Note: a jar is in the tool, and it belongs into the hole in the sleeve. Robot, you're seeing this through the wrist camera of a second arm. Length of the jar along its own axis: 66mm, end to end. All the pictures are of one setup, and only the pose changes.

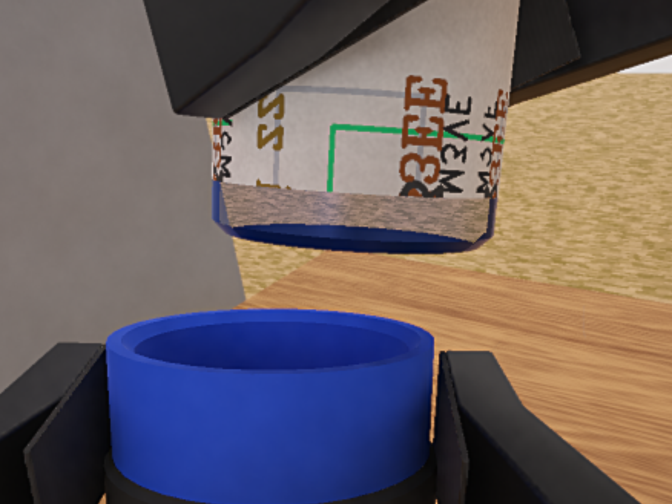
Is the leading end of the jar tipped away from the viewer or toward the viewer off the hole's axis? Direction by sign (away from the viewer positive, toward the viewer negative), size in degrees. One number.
+2

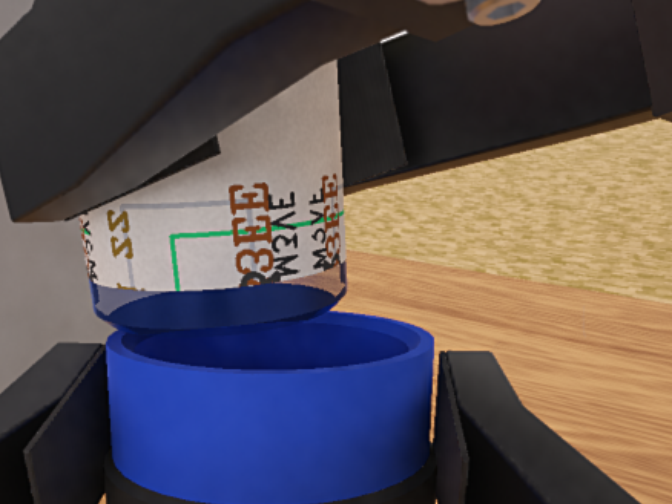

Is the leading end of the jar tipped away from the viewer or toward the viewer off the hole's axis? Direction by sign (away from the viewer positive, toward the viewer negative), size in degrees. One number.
+4

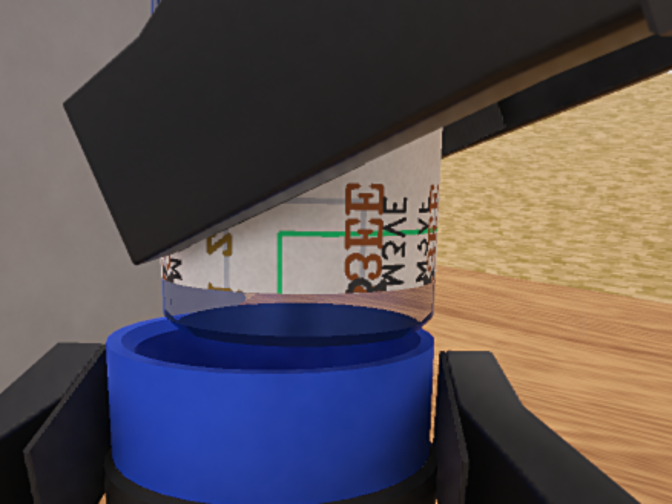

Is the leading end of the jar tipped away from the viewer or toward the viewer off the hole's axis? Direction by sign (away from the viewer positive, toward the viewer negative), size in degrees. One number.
0

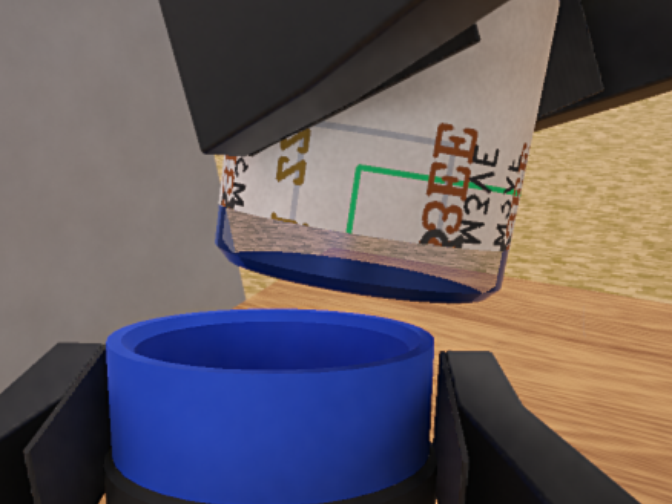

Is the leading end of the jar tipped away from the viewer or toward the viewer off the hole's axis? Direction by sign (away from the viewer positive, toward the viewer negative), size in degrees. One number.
+1

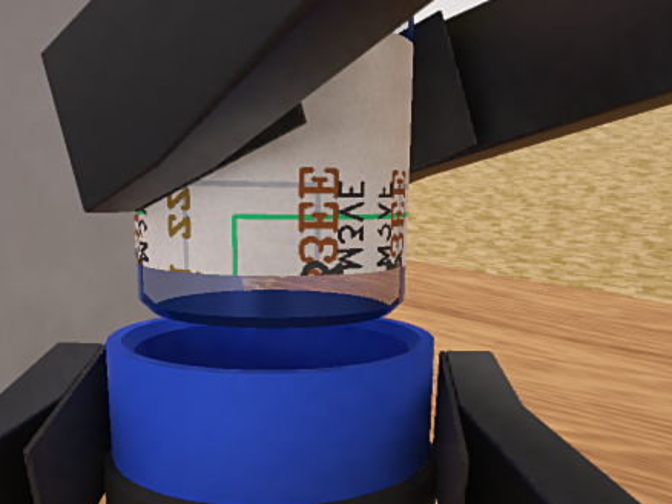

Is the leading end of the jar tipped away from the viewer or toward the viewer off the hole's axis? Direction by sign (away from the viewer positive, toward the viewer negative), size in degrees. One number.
0
